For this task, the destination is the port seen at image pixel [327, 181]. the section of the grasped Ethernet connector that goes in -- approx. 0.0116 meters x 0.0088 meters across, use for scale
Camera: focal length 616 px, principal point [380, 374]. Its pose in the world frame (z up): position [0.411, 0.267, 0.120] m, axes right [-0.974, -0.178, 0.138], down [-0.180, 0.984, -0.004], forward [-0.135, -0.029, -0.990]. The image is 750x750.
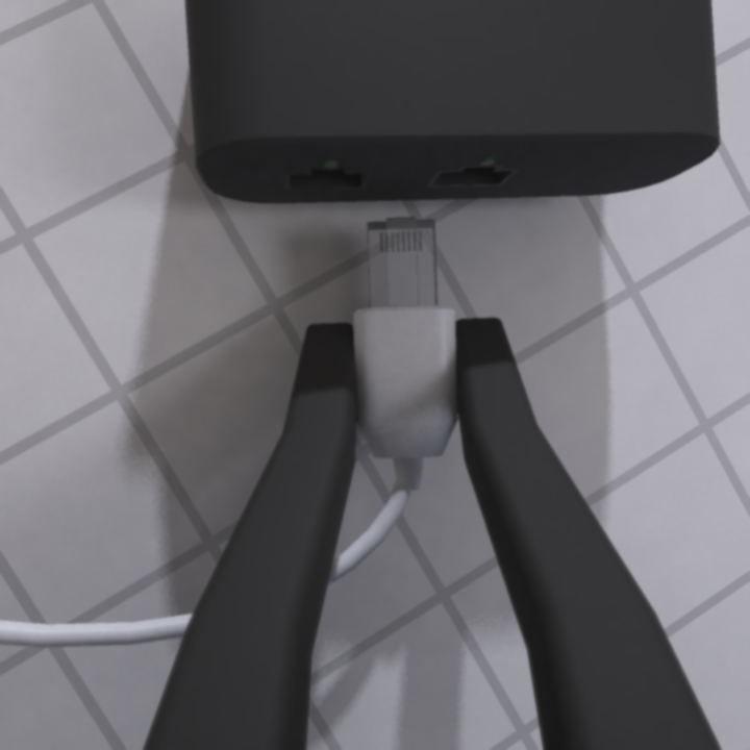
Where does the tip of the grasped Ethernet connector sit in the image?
[400, 224]
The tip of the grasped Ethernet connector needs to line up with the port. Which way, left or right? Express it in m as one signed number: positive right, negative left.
-0.012
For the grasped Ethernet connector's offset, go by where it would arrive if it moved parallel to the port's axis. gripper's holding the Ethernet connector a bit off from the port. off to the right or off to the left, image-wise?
to the right
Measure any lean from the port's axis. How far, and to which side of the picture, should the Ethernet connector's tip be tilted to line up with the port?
1.8° to the left
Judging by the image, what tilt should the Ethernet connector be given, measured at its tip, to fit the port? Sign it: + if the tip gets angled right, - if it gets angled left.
-1.8°
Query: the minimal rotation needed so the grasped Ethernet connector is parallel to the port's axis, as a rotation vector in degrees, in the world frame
[0, 0, 2]
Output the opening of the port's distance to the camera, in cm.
10.3 cm
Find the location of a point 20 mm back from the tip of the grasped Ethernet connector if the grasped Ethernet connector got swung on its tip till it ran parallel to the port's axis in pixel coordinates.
[408, 339]
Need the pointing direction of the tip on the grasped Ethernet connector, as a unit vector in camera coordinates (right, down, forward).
[-0.03, -1.00, 0.00]
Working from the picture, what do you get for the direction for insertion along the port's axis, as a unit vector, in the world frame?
[0.24, -0.97, 0.00]
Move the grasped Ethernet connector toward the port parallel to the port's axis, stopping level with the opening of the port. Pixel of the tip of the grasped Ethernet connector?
[398, 193]
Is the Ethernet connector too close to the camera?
No.
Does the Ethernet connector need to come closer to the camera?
Yes.
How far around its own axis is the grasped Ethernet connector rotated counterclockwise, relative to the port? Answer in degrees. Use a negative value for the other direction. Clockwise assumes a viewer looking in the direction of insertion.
9.2
